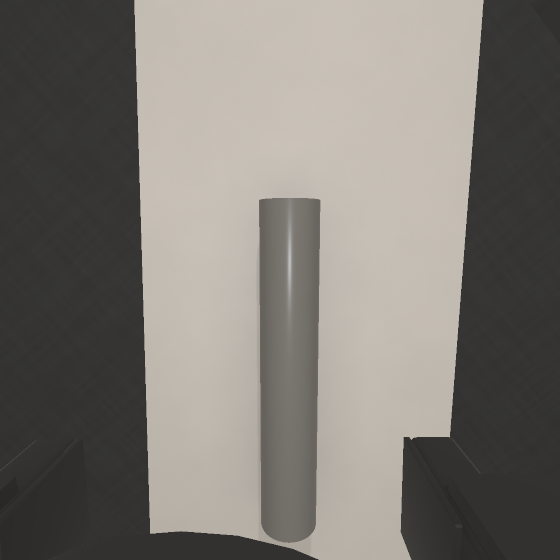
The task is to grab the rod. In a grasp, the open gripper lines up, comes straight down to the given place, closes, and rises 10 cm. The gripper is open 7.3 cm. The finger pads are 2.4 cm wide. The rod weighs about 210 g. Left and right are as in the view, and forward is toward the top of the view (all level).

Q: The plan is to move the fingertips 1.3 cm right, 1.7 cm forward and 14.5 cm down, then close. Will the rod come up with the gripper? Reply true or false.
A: false

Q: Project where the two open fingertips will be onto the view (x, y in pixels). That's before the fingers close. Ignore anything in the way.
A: (229, 301) and (352, 300)

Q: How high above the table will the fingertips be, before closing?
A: 2.9 cm

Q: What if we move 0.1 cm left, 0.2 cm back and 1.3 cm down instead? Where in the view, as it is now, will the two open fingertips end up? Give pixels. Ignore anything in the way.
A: (110, 460) and (383, 459)

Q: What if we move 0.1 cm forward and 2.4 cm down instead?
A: (127, 429) and (377, 428)
